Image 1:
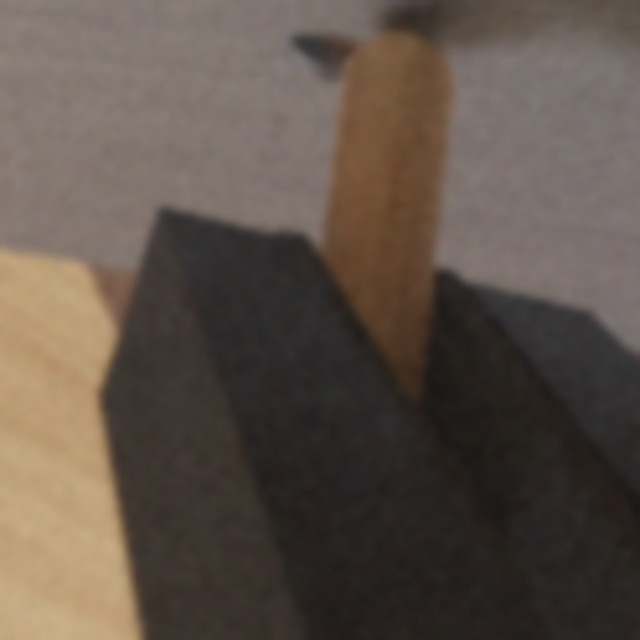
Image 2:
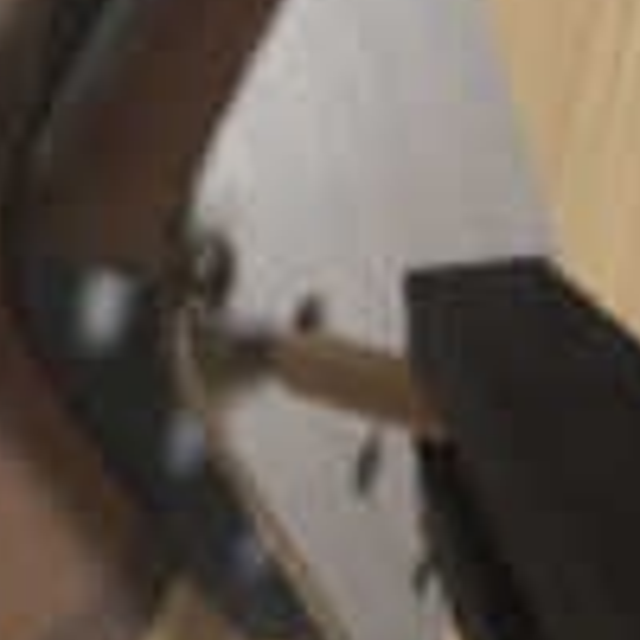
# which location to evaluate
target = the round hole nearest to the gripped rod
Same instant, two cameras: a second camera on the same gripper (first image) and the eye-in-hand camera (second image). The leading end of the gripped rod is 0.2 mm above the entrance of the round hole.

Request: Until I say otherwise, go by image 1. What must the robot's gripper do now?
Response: Tilt the gripped rod's rear end 4° to the left and 4° further from the camera, pivoting on its leading end. Shift the gripped rod 2.5 mm to the left and 5.0 mm further from the camera. Then push it straight in.

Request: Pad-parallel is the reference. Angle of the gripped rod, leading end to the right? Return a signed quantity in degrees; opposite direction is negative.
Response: 4

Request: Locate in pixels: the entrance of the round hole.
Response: (346, 60)

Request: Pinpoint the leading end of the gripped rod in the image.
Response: (404, 38)

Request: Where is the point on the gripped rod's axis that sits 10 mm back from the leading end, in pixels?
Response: (380, 229)

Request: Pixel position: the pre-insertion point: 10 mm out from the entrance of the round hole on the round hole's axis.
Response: (308, 247)

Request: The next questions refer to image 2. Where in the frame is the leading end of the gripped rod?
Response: (276, 354)

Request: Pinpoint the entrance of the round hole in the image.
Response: (307, 333)

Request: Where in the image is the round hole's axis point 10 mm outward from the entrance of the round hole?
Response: (426, 365)

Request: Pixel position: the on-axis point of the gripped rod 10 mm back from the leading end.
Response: (394, 389)

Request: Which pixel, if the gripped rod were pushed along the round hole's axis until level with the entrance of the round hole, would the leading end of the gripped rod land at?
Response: (274, 354)

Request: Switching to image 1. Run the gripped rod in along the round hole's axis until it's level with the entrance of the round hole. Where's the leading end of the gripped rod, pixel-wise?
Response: (405, 34)

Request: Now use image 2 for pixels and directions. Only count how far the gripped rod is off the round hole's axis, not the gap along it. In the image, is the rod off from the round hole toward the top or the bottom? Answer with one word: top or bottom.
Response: bottom

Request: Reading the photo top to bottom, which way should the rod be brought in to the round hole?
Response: Toward the top
